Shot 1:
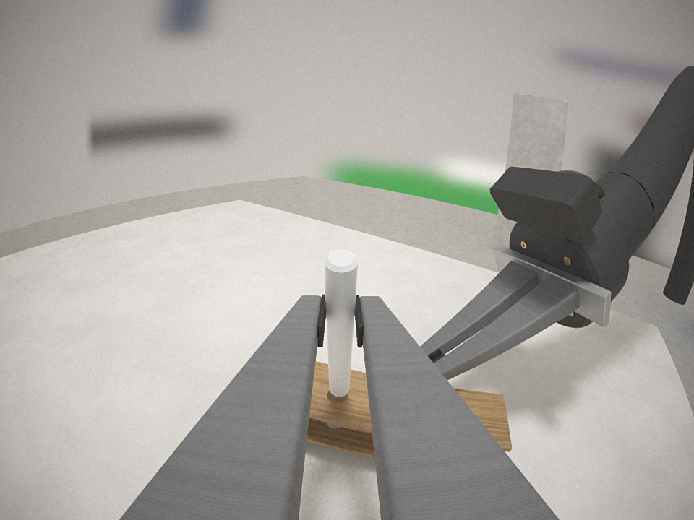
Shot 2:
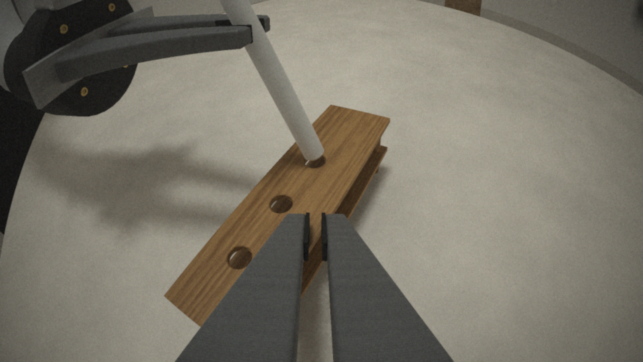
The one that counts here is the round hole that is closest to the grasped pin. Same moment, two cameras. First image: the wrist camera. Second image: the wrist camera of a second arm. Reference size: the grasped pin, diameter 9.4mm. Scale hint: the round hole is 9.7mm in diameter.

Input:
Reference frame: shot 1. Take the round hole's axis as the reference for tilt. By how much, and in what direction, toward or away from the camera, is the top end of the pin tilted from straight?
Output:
20° toward the camera
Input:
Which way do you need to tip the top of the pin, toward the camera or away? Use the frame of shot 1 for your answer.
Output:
away
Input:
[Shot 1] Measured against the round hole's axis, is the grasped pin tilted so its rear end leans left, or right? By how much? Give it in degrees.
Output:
2° left
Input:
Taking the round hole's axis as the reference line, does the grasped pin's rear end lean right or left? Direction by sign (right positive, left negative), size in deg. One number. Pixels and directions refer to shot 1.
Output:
-2
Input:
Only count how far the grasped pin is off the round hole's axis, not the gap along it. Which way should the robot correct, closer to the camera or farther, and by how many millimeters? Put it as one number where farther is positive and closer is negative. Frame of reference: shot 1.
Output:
-0.8 mm
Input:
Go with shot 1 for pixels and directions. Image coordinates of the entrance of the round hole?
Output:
[337, 395]
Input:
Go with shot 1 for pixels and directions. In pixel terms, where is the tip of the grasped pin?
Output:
[339, 389]
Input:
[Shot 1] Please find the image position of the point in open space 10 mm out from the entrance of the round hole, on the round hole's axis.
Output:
[338, 380]
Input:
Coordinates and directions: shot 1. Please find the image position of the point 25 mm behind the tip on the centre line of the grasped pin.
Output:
[339, 363]
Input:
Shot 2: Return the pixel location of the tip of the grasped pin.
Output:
[315, 155]
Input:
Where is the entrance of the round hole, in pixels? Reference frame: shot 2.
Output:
[314, 160]
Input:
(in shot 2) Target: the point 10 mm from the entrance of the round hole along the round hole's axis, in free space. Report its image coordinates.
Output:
[312, 143]
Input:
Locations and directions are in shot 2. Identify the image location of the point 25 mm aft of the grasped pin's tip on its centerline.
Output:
[290, 108]
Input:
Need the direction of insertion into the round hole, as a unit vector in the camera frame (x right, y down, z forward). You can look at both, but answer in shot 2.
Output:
[0.08, 0.69, 0.72]
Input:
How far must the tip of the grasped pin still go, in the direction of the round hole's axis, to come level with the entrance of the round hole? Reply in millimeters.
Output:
3.6 mm
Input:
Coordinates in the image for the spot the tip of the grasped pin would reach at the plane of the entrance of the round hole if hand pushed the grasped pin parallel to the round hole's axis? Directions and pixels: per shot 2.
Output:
[316, 161]
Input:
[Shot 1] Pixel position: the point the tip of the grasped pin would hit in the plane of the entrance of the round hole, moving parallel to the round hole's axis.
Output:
[338, 394]
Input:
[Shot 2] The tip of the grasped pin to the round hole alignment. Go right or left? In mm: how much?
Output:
0.5 mm left
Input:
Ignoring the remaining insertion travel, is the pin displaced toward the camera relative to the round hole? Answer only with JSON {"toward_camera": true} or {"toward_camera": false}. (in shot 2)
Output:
{"toward_camera": true}
